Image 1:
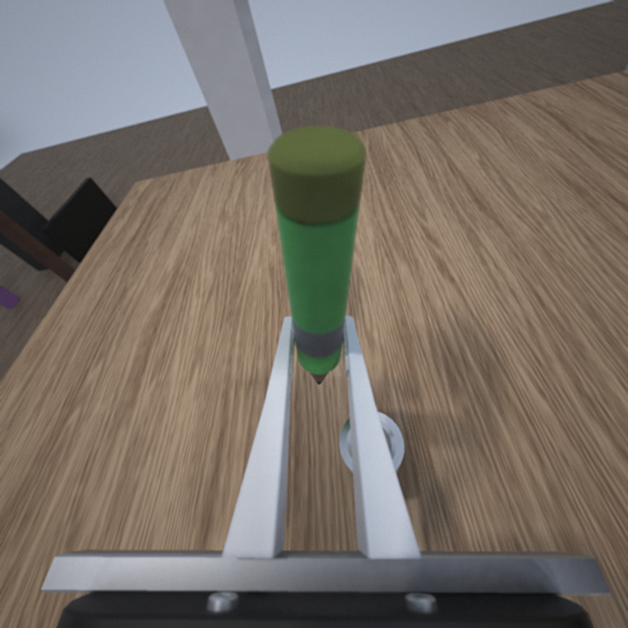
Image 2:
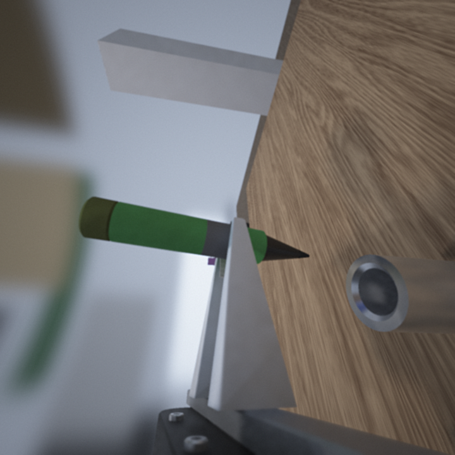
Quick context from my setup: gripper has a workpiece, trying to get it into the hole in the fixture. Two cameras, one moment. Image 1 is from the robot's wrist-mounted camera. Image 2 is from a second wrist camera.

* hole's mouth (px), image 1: (370, 442)
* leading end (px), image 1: (319, 383)
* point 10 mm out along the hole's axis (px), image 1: (370, 437)
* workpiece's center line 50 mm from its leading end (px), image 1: (318, 324)
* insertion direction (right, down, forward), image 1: [0.19, 0.58, 0.79]
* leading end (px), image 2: (308, 255)
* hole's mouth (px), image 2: (371, 290)
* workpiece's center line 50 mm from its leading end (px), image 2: (218, 239)
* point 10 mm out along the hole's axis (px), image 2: (347, 289)
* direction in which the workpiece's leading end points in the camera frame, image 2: [0.95, 0.19, 0.25]
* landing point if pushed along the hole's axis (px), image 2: (323, 257)
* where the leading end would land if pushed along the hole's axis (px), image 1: (322, 389)
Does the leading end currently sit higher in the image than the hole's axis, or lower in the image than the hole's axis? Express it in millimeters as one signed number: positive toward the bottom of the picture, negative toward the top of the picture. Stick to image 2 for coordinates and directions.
-13.4
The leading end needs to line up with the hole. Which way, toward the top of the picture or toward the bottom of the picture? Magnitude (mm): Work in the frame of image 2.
down, 13.4 mm
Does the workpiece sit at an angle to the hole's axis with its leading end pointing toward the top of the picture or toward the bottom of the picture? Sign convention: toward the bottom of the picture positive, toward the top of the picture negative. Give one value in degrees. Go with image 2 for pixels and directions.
+4
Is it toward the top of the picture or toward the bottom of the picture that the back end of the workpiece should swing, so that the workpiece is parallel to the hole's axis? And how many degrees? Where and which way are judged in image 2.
down, 4°
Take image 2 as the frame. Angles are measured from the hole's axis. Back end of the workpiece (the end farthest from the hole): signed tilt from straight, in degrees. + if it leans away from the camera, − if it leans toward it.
-9°
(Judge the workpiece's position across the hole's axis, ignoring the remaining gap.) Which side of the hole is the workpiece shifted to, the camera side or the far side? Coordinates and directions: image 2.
The far side, 30.1 mm.
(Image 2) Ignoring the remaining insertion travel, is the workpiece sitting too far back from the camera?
Yes.
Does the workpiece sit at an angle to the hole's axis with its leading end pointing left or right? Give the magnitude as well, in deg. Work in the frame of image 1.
left, 9°
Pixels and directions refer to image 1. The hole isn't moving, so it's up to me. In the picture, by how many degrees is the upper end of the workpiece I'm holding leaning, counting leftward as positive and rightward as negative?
-9°
